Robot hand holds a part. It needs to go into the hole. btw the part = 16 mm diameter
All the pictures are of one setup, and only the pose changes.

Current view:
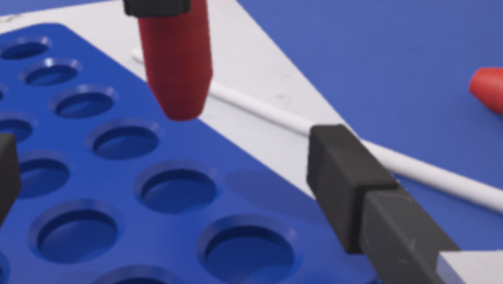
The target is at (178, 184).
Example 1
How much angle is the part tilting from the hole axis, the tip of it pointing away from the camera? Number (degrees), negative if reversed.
0

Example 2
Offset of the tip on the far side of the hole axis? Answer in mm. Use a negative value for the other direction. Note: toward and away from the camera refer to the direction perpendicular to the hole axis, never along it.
7.5
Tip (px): (184, 111)
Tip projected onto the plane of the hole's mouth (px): (187, 167)

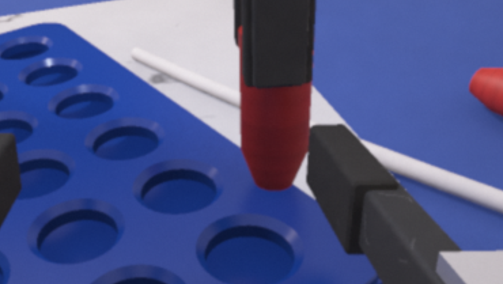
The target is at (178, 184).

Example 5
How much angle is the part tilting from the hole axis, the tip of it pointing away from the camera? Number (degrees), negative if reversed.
-4
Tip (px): (273, 180)
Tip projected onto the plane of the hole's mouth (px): (273, 182)

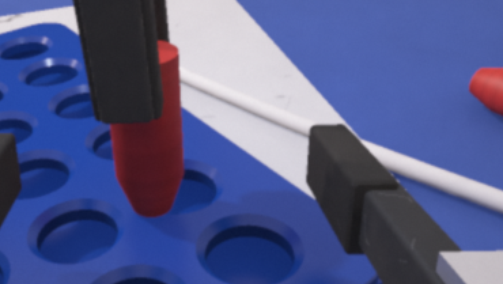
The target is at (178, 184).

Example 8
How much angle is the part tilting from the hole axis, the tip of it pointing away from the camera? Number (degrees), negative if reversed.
-4

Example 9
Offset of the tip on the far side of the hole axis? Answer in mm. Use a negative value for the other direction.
-8.0
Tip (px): (152, 205)
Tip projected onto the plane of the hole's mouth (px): (152, 207)

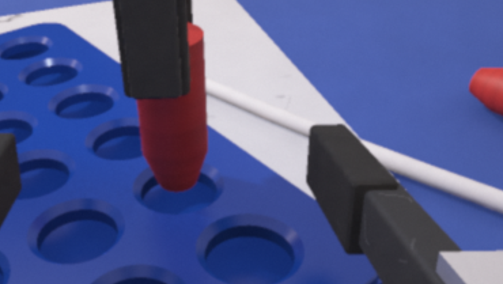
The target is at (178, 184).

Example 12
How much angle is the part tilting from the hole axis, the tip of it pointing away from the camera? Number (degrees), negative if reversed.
0

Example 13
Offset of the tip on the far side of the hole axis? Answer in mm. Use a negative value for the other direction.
0.0
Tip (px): (177, 180)
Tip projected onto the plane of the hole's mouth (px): (178, 184)

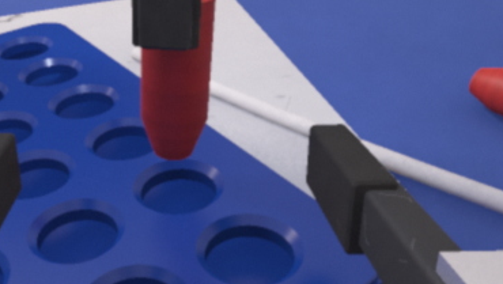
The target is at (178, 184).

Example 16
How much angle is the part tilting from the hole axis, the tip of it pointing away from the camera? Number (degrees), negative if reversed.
-3

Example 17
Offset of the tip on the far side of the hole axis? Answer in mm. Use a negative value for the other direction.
2.1
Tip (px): (173, 150)
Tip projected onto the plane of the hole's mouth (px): (175, 180)

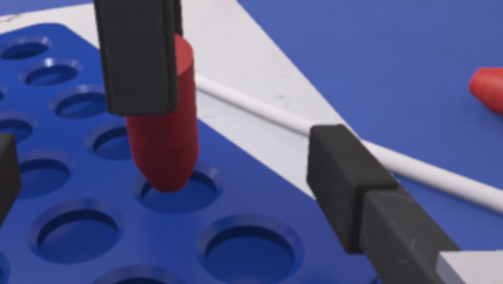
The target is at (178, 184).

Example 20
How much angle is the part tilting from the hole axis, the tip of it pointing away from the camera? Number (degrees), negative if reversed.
14

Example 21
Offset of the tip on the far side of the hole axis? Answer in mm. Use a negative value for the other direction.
0.0
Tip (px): (168, 178)
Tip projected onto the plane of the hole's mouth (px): (169, 185)

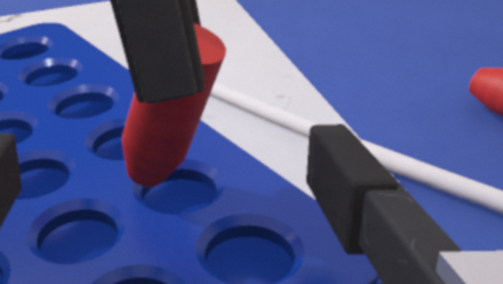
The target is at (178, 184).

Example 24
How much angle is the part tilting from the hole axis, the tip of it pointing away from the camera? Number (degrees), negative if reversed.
9
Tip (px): (145, 173)
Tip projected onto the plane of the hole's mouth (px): (147, 187)

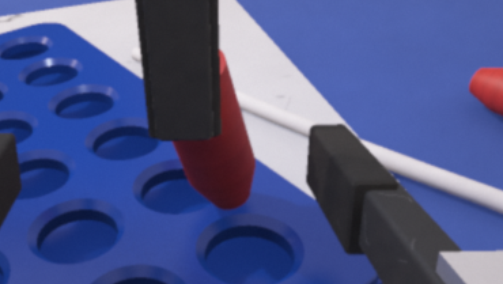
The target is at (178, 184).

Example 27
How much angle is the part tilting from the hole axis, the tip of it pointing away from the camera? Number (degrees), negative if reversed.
11

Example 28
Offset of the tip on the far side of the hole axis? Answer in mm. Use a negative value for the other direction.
-6.7
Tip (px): (230, 194)
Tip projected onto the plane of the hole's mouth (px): (230, 199)
